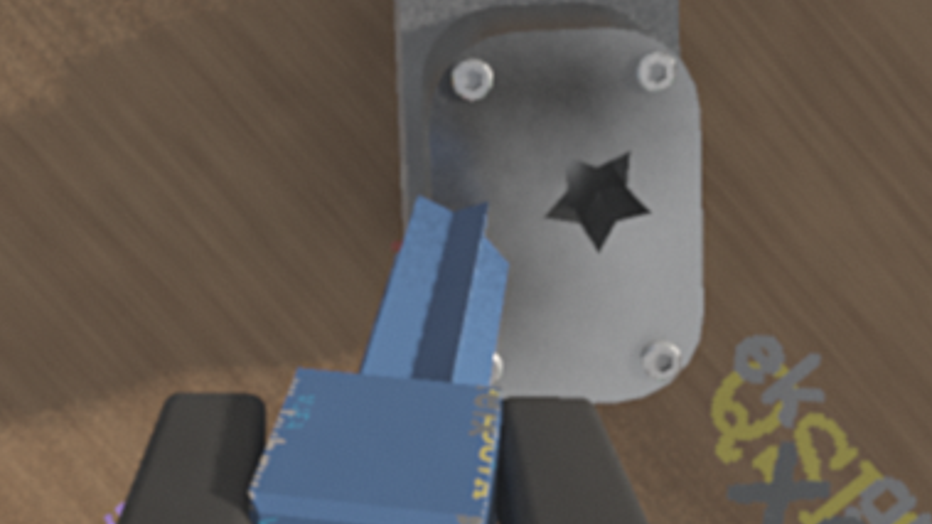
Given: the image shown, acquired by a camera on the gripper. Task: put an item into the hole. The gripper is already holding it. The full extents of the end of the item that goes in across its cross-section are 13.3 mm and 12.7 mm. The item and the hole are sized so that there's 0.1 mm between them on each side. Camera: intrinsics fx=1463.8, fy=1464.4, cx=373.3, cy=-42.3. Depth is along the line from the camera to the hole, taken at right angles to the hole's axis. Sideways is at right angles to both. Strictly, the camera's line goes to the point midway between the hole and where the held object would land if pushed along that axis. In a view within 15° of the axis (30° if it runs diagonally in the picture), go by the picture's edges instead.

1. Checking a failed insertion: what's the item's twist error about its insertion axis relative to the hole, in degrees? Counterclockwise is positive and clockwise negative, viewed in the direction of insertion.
-3°
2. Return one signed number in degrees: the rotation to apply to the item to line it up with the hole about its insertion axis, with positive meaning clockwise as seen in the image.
-3
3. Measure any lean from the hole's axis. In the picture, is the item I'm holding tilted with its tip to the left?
No
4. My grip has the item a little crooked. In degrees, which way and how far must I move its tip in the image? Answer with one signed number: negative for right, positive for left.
13°
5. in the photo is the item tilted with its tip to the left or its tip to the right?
right
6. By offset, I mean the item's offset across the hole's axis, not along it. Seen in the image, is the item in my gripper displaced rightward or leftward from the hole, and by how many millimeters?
Leftward, 18.1 mm
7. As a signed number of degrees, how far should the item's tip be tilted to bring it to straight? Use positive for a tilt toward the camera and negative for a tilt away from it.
-5°
